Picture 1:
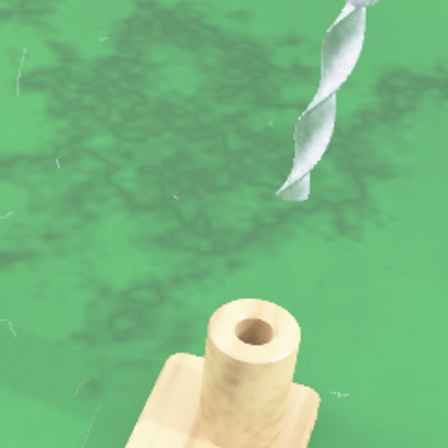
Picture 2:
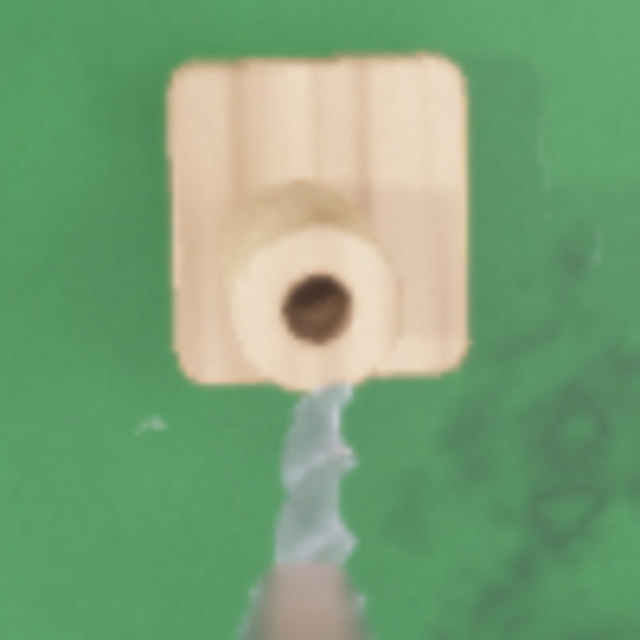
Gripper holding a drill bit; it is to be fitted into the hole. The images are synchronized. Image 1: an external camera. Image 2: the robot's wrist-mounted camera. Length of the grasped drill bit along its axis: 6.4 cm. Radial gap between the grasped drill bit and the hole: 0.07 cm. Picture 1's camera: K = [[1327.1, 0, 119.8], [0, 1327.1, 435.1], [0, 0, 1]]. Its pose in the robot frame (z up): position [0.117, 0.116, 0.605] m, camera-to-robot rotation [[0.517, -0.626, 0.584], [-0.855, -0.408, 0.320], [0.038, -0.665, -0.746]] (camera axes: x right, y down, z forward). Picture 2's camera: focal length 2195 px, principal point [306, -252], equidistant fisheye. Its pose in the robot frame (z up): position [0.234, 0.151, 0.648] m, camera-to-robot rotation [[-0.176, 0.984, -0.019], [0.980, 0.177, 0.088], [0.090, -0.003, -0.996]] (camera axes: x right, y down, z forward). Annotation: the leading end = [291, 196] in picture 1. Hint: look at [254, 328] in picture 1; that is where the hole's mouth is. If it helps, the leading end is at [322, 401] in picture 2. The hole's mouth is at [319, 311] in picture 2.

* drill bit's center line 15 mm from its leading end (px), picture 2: [319, 474]

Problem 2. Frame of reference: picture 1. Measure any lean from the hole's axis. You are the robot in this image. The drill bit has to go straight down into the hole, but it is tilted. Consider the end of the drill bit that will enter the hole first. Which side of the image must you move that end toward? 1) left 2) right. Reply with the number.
2
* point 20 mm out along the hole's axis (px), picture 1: [267, 244]

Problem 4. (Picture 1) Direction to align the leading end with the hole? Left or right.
left

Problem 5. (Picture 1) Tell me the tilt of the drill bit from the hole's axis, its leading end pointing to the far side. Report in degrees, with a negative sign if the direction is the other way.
-5

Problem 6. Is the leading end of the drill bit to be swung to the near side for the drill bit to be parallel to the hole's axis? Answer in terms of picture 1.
no
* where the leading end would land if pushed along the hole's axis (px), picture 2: [291, 309]
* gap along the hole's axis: 3.16 cm
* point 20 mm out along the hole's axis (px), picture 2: [340, 366]
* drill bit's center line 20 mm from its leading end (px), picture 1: [326, 90]
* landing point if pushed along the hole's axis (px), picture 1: [268, 333]

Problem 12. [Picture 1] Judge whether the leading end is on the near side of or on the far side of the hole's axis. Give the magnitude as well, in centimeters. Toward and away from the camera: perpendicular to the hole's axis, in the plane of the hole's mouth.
near side, 0.08 cm

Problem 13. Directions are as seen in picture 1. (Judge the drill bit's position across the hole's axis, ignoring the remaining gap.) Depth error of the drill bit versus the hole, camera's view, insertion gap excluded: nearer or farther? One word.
nearer

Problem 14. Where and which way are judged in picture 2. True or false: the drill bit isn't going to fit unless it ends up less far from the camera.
False

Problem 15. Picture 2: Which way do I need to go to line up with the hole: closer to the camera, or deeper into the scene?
Deeper into the scene.
